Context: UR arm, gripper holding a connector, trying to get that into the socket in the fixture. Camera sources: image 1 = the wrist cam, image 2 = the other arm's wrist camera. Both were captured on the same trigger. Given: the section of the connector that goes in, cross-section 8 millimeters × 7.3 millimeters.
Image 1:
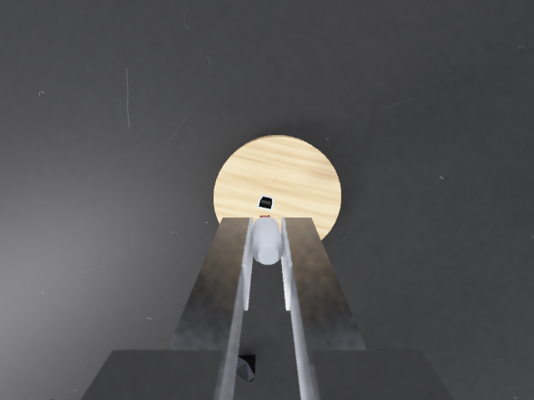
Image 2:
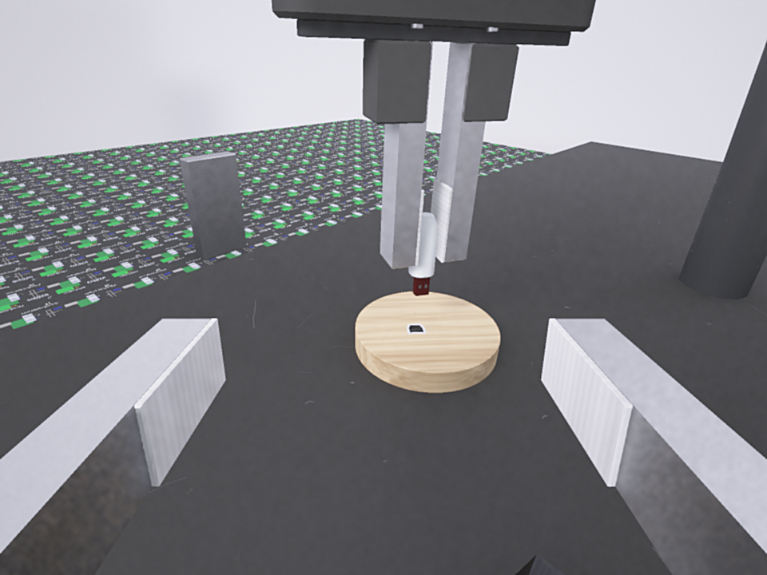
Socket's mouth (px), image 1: (266, 202)
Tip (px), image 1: (265, 221)
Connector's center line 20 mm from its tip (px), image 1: (266, 233)
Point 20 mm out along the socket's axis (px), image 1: (266, 213)
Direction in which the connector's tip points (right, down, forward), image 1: [-0.04, -0.23, 0.97]
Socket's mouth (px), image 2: (415, 328)
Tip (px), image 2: (419, 293)
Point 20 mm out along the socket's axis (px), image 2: (418, 299)
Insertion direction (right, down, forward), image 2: [-0.04, 0.88, 0.48]
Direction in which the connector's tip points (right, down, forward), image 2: [-0.04, 0.92, 0.39]
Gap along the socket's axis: 25.7 mm
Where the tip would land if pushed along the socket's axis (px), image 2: (416, 331)
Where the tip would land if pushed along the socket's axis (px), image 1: (265, 206)
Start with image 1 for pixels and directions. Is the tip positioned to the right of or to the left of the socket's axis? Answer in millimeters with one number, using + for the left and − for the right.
0.7
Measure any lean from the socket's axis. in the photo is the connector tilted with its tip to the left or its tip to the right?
left
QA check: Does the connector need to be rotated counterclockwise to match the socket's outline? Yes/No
No
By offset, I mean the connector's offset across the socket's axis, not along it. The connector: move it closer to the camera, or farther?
Closer
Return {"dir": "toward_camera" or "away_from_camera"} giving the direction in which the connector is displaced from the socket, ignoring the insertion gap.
{"dir": "away_from_camera"}
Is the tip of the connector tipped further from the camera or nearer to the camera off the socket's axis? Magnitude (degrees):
Further, 5 degrees
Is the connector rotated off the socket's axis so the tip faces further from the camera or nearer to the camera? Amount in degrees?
Further, 5 degrees
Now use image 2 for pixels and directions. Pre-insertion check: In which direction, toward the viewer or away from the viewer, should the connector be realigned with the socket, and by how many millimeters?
Away from the viewer, 2.6 mm
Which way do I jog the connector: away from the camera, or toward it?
away
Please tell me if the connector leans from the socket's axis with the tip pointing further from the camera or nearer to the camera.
Nearer
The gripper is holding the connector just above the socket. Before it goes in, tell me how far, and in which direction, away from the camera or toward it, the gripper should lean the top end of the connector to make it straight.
5 degrees, toward the camera
